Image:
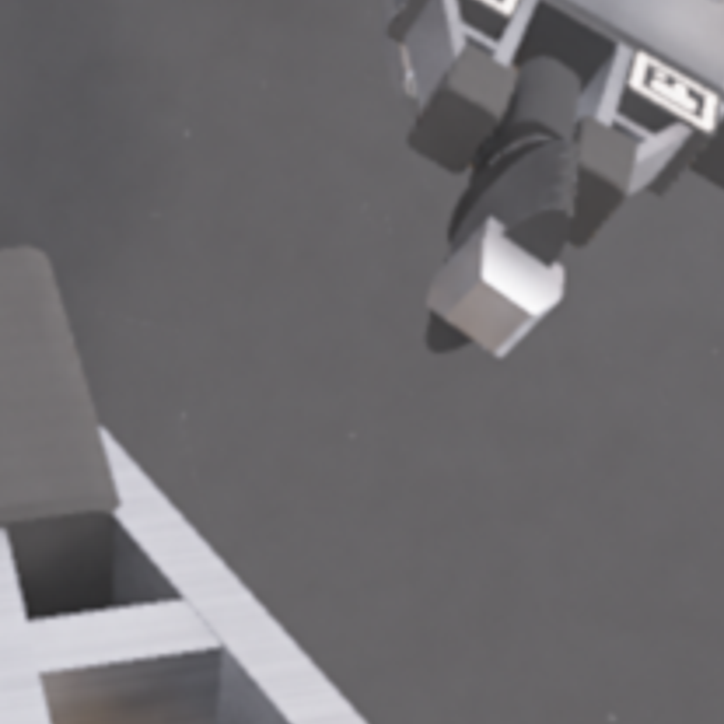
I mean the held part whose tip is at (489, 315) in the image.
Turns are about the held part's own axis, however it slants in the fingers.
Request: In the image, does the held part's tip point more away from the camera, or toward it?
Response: Toward
